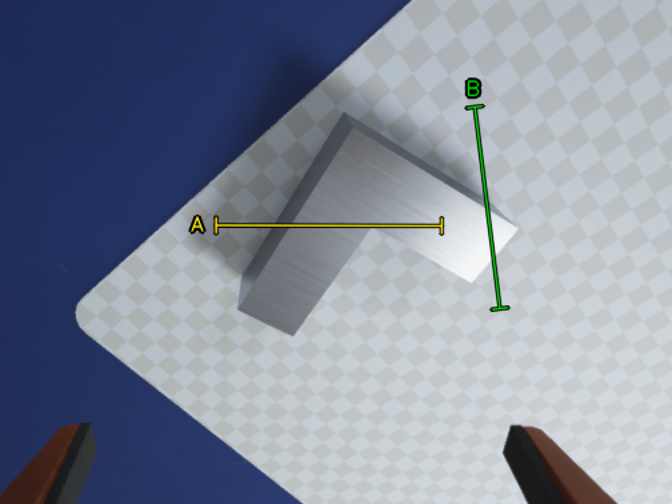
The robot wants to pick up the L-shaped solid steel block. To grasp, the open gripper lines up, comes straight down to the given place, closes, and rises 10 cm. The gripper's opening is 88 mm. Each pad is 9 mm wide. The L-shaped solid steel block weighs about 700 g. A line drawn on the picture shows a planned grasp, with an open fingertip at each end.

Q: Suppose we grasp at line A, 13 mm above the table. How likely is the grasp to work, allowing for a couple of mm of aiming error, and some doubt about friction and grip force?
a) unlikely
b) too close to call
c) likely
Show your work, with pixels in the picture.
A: Open fingertips: [216, 225] and [441, 225]
Way in: a finger hits the L-shaped solid steel block at [459, 230].
Answer: a
